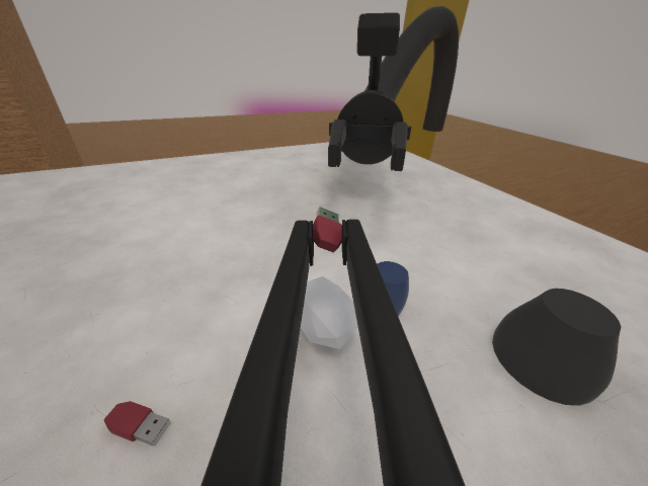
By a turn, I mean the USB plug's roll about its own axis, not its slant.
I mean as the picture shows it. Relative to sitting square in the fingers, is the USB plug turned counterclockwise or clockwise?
Clockwise
